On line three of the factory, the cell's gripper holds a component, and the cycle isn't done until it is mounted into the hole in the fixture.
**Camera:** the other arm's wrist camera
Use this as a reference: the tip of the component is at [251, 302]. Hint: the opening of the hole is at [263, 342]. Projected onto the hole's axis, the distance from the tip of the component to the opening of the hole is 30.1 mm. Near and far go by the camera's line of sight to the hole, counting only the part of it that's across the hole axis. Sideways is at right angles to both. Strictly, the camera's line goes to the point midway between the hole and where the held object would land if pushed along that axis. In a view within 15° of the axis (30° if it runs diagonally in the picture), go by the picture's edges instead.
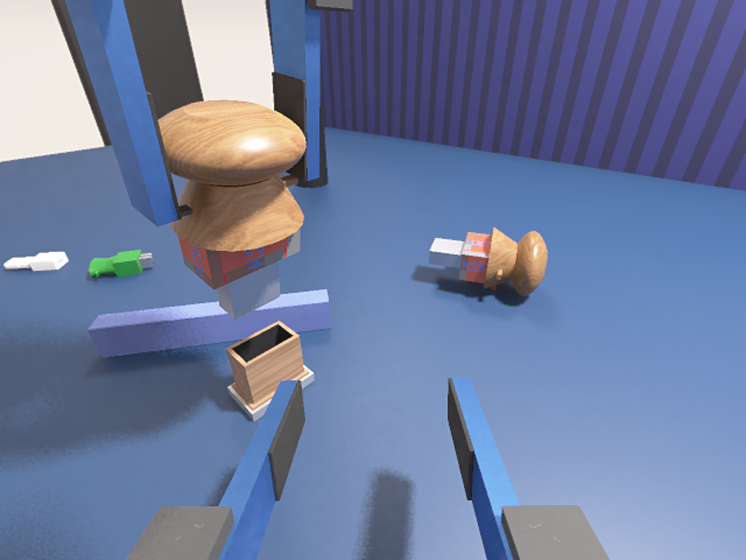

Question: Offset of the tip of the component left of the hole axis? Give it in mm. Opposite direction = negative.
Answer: 2
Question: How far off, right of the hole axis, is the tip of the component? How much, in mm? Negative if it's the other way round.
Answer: -2
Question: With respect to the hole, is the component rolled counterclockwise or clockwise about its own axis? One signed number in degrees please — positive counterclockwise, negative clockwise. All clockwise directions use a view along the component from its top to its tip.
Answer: 3
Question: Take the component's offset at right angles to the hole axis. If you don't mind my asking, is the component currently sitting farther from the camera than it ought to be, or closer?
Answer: closer
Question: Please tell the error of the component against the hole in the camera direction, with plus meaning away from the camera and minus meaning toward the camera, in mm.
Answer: -6 mm
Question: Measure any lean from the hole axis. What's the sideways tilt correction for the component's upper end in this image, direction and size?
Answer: Left, 4°
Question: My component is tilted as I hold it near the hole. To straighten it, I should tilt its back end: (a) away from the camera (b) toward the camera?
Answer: a
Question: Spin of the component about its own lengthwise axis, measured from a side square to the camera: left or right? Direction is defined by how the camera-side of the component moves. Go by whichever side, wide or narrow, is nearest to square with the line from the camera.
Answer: right
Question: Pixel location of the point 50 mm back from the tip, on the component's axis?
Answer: [239, 206]
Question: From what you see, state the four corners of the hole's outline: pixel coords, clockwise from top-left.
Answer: [231, 348], [278, 323], [293, 335], [246, 362]
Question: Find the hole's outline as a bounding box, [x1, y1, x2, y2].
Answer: [231, 323, 293, 362]
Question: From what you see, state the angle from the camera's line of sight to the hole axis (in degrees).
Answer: 51°
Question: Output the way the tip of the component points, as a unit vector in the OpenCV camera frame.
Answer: [-0.11, 0.79, 0.60]
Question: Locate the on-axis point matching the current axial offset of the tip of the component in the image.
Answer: [253, 294]
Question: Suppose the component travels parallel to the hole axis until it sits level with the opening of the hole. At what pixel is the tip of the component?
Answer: [261, 350]
